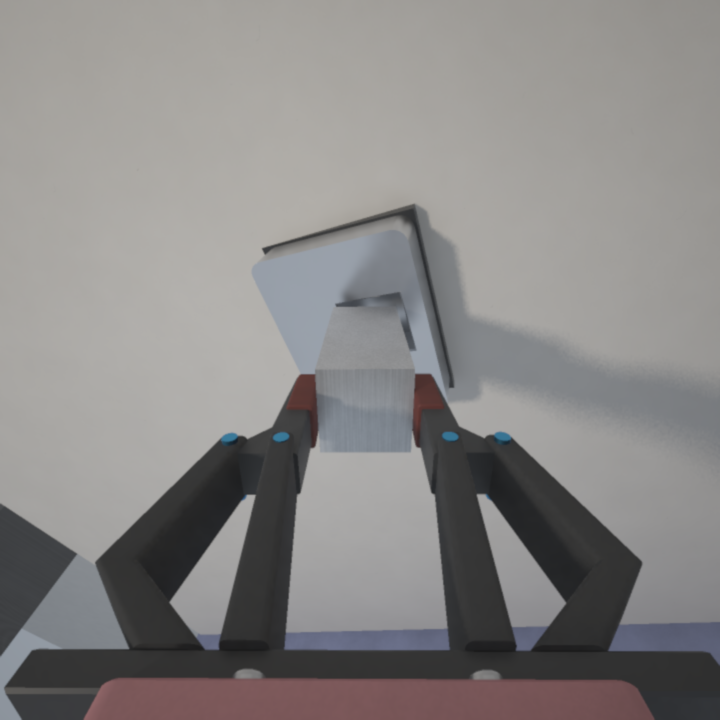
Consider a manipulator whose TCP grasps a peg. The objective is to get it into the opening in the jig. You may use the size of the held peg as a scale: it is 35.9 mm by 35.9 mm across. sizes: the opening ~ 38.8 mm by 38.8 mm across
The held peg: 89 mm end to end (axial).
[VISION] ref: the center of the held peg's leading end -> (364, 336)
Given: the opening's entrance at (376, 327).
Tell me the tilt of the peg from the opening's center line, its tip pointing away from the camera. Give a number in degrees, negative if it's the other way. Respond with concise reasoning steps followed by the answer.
Tip at (364, 336)
50 mm back along its center line: (365, 370)
If it were straight, that would be at (341, 391)
The difference has a component of 23.9 px towards the camera
At about 1.52 px/mm, that's 23.9 / 1.52 = 15.7 mm
Its tail end leans asin(15.7 / 50) = 18° that way, so its tip points away from the camera
So: +18

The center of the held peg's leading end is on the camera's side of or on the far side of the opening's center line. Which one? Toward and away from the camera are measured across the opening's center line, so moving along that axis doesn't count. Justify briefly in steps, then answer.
Tip at (364, 336), opening at (376, 327)
Gap along the axis ≈ 8.8 mm
Pushed straight in, it lands at (368, 328)
Its miss has a component of 4.0 px away from the camera
Scale that way ≈ 1.36 px/mm
Offset = 4.0 / 1.36 = 2.9 mm
So: far side

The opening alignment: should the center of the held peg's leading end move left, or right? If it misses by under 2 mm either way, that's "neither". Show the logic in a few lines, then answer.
Tip at (364, 336), opening at (376, 327)
Gap along the axis ≈ 8.8 mm
Pushed straight in, it lands at (368, 328)
Its miss has a component of 7.4 px left
Scale that way ≈ 1.64 px/mm
Offset = 7.4 / 1.64 = 4.5 mm
So: right

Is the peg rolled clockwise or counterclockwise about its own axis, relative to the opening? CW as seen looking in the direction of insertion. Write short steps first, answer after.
Across its tip, its midline runs from (334, 336) to (395, 336)
Matched to the opening, that would run from (335, 344) to (394, 328)
So it's rolled about 16° clockwise
So: clockwise

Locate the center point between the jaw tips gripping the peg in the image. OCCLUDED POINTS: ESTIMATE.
(365, 392)
